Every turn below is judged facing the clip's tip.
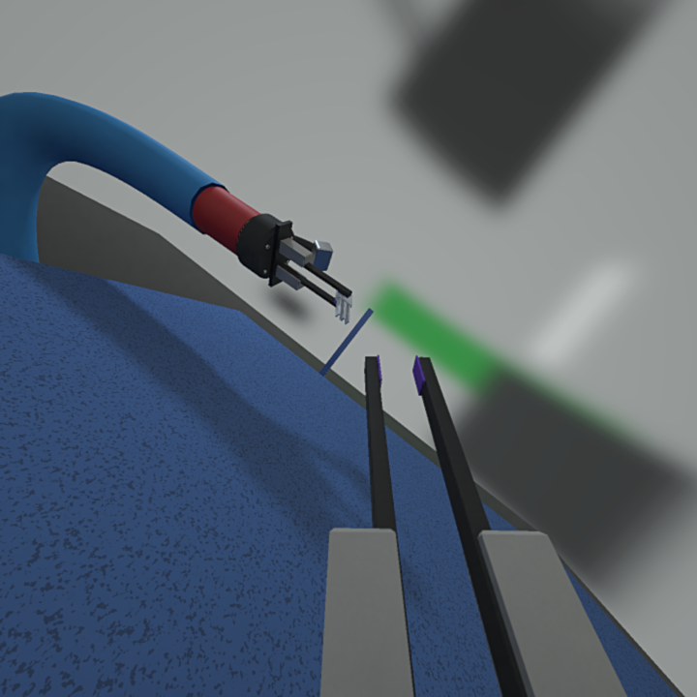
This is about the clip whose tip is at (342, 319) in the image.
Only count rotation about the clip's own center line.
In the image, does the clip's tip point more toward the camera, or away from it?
toward
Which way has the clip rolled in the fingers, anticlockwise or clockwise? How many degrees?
27 degrees clockwise
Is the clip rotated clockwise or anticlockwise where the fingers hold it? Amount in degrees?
27 degrees clockwise
